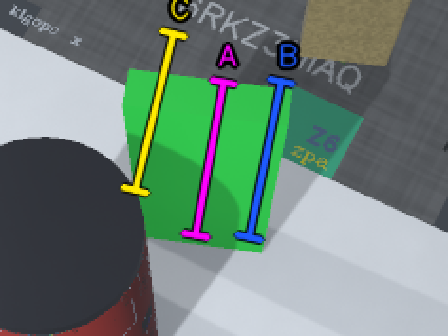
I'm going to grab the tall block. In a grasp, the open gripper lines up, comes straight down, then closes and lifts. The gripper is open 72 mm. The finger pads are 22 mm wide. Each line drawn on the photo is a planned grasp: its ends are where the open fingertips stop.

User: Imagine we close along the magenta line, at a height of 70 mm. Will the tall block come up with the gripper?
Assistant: Yes
